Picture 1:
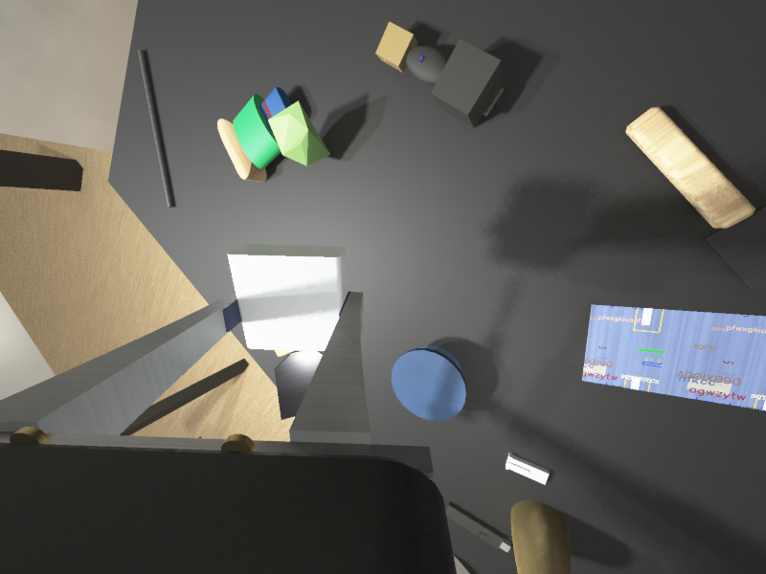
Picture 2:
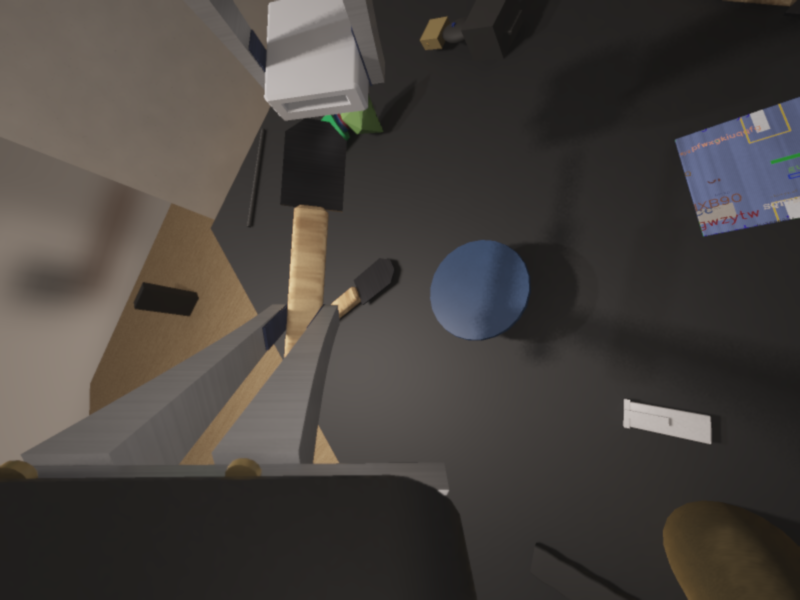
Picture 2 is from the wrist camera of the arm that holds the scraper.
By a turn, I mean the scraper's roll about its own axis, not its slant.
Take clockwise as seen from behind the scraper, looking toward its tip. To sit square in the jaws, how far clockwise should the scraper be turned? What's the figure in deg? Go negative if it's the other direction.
-11
